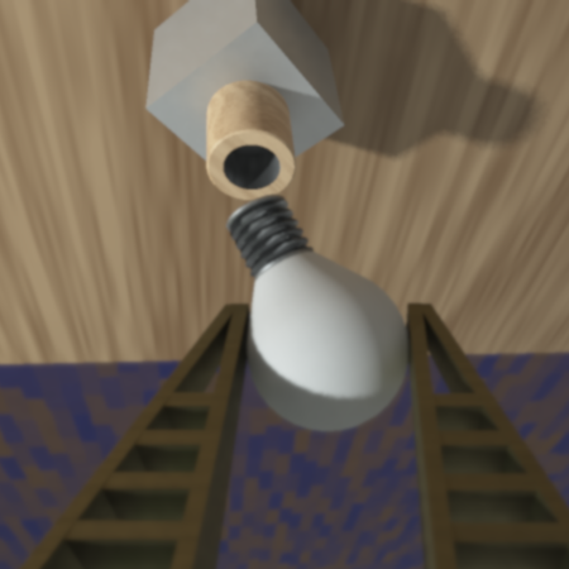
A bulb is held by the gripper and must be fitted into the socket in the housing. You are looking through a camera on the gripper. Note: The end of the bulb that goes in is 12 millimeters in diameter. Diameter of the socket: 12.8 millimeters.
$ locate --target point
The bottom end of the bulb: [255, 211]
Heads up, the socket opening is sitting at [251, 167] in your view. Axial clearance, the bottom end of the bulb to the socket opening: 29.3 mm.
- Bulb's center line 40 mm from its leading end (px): [362, 413]
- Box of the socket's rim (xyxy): [223, 144, 280, 189]
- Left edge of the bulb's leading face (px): [225, 225]
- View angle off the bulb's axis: 69°
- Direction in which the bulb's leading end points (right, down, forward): [-0.47, -0.86, 0.18]
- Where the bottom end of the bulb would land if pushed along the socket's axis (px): [249, 114]

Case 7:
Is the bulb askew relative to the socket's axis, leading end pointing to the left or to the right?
Left

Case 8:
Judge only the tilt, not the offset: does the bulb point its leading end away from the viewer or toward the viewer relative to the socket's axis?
Toward

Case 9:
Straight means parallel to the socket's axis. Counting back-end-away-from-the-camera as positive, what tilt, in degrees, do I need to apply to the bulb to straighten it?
-24 degrees

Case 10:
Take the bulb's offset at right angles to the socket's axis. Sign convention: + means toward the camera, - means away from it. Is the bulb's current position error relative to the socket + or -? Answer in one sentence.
The error is +.

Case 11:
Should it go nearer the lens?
No
